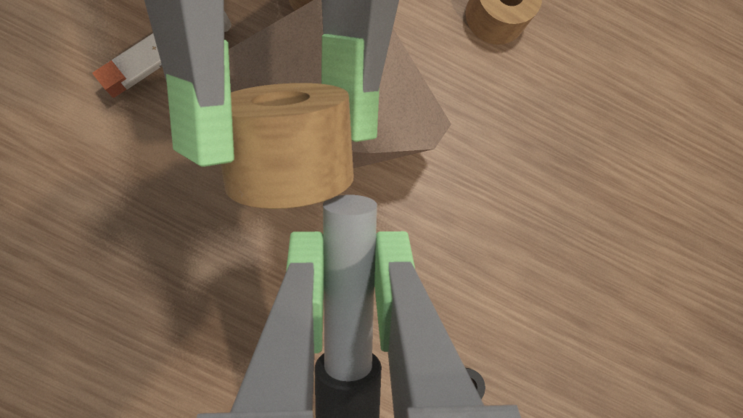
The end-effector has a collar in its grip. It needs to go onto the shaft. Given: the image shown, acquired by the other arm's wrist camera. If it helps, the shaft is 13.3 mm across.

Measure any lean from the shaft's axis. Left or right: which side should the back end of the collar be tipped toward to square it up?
Right
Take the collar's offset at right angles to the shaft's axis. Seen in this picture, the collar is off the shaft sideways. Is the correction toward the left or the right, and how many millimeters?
Toward the right, 14.9 mm
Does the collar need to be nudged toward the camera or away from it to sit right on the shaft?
Toward it
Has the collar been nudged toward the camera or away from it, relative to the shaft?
Away from it
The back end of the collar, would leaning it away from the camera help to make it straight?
Yes
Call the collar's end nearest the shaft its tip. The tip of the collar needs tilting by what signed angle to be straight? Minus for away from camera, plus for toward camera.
+3°
